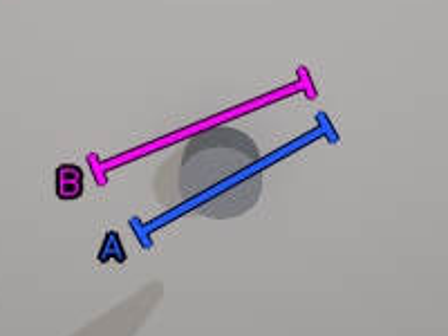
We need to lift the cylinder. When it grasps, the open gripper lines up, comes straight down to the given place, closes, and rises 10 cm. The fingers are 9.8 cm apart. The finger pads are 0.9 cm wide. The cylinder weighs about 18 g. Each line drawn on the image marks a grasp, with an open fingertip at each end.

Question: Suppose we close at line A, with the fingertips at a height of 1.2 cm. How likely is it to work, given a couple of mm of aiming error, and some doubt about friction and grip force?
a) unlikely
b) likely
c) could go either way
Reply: b
